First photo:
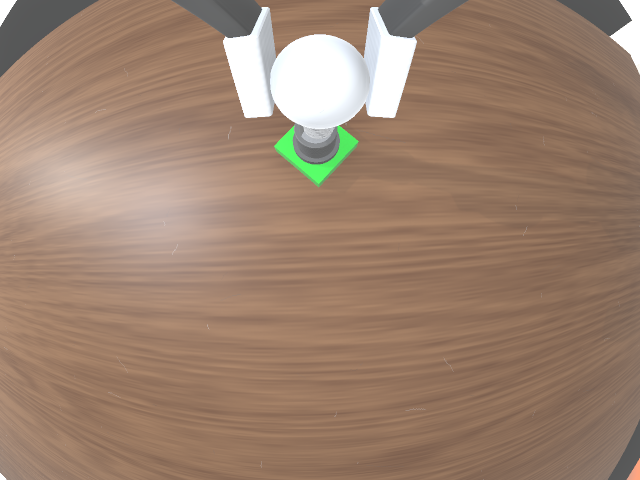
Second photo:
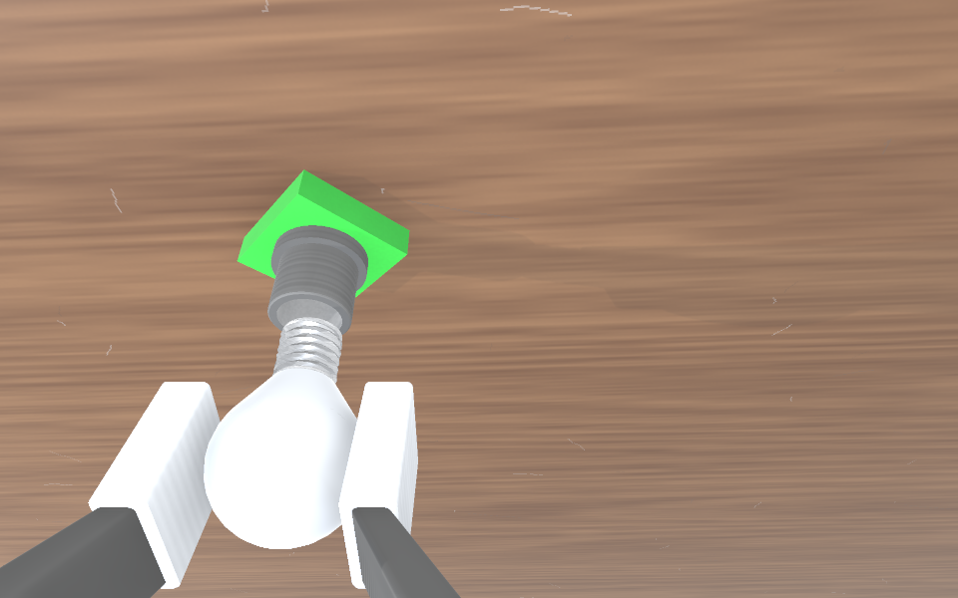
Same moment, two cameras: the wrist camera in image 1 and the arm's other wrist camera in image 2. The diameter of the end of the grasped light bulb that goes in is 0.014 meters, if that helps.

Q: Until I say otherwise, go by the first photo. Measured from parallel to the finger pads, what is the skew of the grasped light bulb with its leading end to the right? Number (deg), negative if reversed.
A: -1
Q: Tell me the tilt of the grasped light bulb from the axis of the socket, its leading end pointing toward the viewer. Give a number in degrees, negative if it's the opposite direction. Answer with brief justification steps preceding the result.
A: If it were straight, the grasped light bulb would be seen about 25° from end-on
It's seen about 27° from end-on
Its rear end leans 27 - 25 = 2° away from the viewer, so its leading end points toward the viewer
=> 2
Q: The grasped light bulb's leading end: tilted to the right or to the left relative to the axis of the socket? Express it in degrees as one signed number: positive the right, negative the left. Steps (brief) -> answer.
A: Leading end at (318, 125)
30 mm back along its center line: (319, 85)
If it were straight, that would be at (318, 87)
The difference has a component of 1.6 px to the right
At about 3.12 px/mm, that's 1.6 / 3.12 = 0.5 mm
Its rear end leans asin(0.5 / 30) = 1° that way, so its leading end points to the left
=> -1
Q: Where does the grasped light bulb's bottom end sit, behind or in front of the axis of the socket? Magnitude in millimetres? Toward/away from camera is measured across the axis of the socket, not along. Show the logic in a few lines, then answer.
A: The first photo: leading end at (318, 125), socket at (315, 127)
The second photo: leading end at (312, 334), socket at (309, 318)
Let g be the gap along the axis, d the offset away from the first photo's camera, and s the offset to the right in the first photo
s ≈ 1.2 mm
In the first photo it looks 1.1 mm out along the axis: 0.41 g + 0.91 d - 0.01 s = 1.1
In the second photo it looks 3.4 mm out along the axis: 0.82 g - 0.54 d - 0.19 s = 3.4
Solving: g = 4.0 mm, d = -0.6 mm
=> 0.6 mm in front
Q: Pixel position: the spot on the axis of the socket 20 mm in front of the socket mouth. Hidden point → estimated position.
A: (315, 106)
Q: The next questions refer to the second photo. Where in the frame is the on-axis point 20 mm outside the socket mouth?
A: (294, 394)
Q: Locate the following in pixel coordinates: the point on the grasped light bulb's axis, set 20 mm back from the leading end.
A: (299, 410)
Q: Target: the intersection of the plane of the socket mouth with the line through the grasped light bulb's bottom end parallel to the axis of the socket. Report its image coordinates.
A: (315, 320)
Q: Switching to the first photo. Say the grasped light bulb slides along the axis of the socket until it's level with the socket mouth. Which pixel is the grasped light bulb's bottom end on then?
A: (318, 129)
